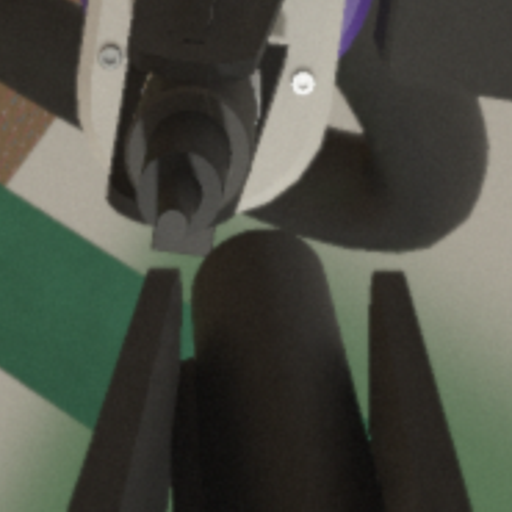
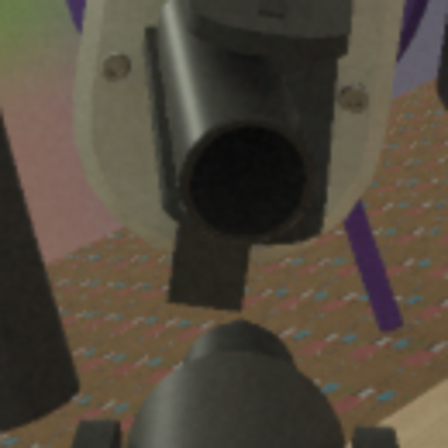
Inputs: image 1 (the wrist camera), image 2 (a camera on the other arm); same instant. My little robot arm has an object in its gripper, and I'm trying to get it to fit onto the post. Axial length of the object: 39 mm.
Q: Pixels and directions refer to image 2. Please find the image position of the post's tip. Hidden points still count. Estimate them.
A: [239, 337]
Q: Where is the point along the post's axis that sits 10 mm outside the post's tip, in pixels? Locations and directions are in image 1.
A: [161, 270]
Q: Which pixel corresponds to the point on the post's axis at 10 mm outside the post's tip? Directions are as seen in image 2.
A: [241, 291]
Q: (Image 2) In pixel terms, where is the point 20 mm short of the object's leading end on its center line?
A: [226, 96]
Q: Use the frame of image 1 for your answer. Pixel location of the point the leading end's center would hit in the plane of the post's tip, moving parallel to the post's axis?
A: [261, 234]
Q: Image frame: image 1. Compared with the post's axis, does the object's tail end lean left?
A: no
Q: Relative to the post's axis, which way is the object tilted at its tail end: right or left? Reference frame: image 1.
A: right
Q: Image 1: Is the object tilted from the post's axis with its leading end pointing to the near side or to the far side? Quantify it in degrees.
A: 8° to the near side
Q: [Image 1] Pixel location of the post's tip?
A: [172, 226]
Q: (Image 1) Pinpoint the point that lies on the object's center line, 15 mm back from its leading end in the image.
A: [277, 403]
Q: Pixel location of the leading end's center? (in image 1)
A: [258, 290]
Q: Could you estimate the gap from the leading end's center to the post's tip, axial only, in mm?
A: 12.2
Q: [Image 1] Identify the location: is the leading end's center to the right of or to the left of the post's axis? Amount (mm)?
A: 9.8 mm right
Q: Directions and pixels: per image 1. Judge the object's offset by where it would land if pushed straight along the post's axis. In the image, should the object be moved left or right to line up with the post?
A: Left
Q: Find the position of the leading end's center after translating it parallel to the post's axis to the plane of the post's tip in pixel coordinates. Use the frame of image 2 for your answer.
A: [247, 226]
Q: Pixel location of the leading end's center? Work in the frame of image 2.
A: [248, 181]
